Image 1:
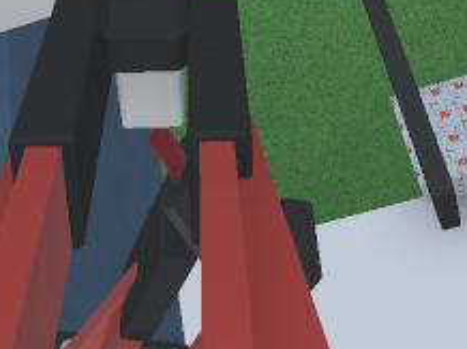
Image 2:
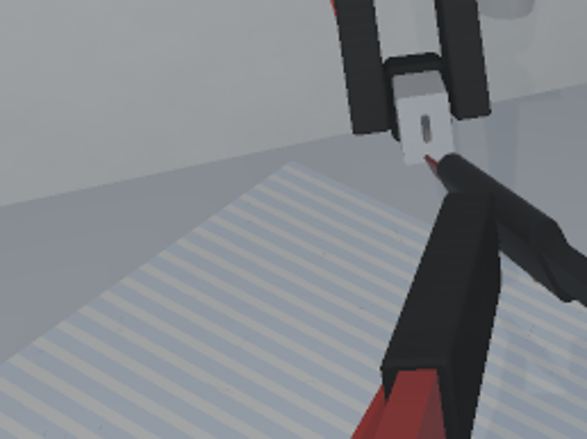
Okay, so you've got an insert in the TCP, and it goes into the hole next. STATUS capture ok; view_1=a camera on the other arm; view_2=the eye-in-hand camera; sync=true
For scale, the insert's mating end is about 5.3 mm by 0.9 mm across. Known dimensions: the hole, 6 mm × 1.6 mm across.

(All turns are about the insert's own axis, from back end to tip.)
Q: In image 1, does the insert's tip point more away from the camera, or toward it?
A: toward
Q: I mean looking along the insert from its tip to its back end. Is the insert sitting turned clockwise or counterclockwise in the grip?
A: clockwise
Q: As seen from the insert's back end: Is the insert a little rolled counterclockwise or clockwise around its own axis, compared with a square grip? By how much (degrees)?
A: 22° counterclockwise
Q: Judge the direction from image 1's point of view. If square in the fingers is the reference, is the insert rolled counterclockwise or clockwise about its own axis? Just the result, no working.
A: clockwise
